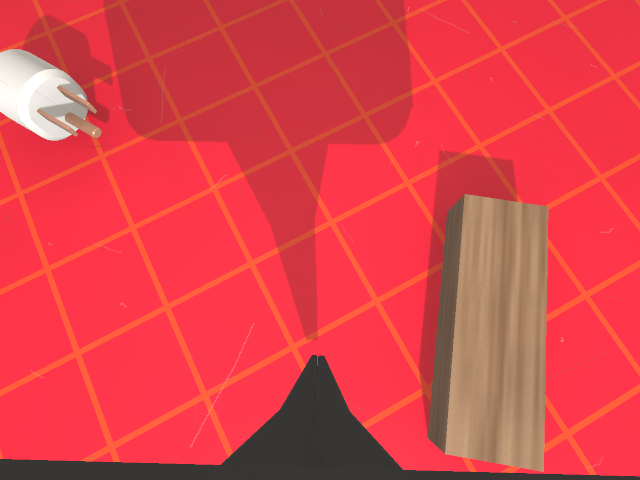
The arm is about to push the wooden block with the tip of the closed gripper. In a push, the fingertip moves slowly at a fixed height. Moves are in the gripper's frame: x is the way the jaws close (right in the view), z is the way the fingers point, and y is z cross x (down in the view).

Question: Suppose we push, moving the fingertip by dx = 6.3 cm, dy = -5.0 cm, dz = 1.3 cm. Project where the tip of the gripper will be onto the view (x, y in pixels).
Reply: (477, 240)

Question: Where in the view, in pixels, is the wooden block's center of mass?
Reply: (488, 322)

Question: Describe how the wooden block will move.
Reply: It slides, and turns clockwise by about 15° (seen from above).
